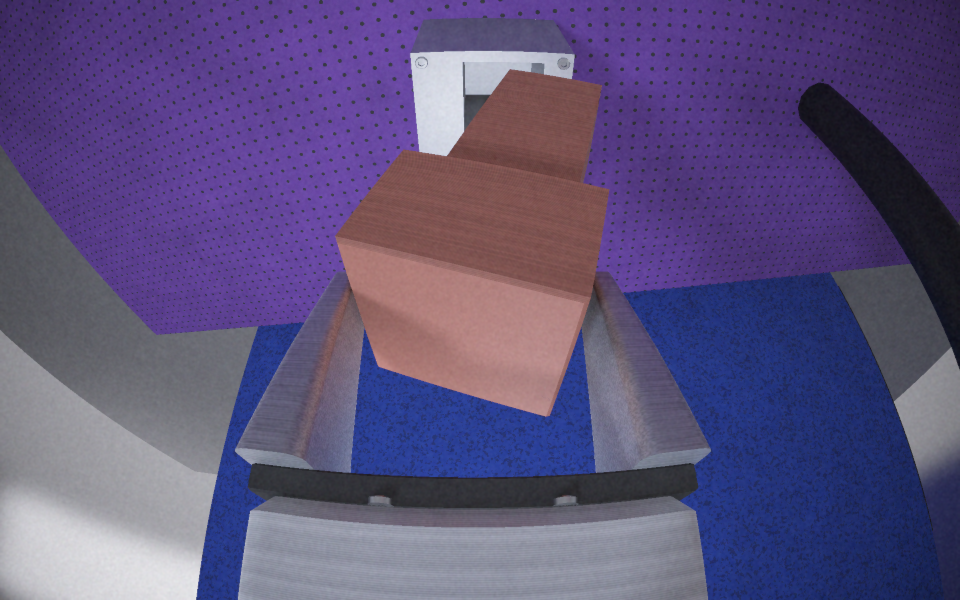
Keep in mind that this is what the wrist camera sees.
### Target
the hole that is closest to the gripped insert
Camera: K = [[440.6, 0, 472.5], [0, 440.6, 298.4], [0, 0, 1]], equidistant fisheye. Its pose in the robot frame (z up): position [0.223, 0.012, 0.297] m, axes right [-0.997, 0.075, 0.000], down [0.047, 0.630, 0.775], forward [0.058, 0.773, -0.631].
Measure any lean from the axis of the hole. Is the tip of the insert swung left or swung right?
It's swung right.

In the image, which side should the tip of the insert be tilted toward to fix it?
Left

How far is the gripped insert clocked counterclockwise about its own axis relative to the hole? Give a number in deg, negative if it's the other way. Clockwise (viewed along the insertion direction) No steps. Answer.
-1

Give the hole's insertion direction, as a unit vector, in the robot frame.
[0.00, 0.00, -1.00]

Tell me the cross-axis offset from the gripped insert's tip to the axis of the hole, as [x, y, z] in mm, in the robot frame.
[20.4, 9.8, 0.0]

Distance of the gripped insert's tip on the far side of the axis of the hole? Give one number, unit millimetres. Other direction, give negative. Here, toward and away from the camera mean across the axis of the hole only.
-6

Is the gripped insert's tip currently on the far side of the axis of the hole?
no

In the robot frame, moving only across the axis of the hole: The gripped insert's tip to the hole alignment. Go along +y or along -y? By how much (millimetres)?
10 mm +y

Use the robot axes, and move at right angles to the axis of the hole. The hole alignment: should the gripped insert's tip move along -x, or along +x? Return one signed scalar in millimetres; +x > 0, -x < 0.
+20

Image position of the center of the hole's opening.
(502, 97)

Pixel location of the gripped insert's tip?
(551, 115)

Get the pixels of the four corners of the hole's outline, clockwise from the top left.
(462, 62), (544, 63), (538, 131), (464, 131)

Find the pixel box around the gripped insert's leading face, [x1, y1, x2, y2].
[509, 70, 599, 158]

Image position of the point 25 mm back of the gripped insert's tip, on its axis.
(540, 140)

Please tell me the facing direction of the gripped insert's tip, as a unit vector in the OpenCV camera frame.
[0.31, -0.74, 0.59]

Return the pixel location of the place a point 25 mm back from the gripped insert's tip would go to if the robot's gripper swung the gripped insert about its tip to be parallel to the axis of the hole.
(560, 142)

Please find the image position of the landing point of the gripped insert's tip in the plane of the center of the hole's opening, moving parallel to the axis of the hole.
(540, 80)
